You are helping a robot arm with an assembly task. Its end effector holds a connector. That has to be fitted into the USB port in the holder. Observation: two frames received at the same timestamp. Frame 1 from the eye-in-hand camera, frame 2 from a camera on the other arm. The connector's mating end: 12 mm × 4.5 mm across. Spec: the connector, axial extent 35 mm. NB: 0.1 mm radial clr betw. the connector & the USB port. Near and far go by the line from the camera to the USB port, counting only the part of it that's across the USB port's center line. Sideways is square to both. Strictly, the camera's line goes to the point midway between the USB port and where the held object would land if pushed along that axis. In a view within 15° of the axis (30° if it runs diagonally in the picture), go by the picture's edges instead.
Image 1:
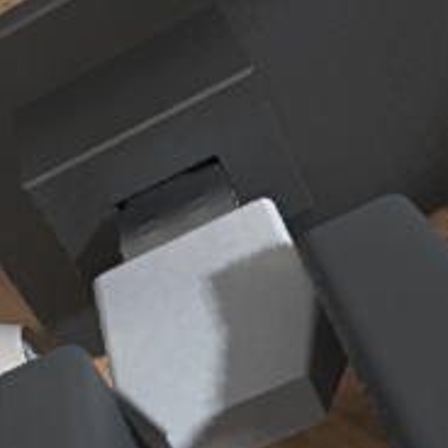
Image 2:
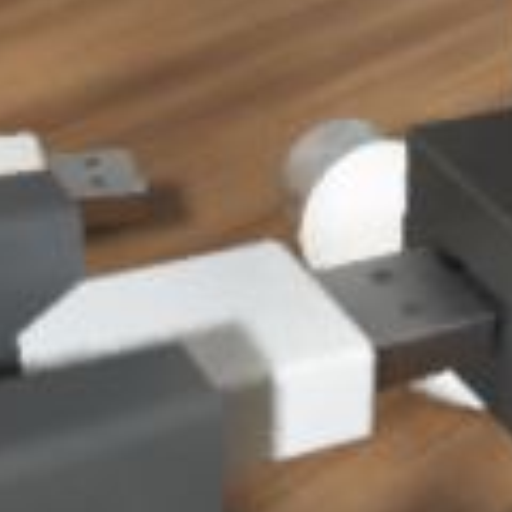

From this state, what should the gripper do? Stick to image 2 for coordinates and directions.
It's lined up and straight, so slide it straight in.
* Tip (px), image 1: (172, 204)
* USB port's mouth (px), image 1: (170, 198)
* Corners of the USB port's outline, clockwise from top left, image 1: (107, 207), (216, 153), (234, 189), (127, 241)
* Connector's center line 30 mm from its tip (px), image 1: (234, 389)
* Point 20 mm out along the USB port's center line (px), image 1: (207, 308)
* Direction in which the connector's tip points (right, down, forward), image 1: [-0.03, -0.61, 0.79]
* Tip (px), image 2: (458, 301)
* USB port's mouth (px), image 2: (471, 298)
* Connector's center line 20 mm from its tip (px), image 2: (230, 357)
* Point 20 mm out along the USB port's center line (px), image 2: (245, 352)
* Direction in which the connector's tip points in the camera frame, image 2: [0.88, -0.28, 0.38]
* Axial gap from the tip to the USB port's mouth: 1.2 mm
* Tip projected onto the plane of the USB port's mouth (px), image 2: (471, 298)
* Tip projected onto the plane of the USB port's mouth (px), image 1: (170, 199)
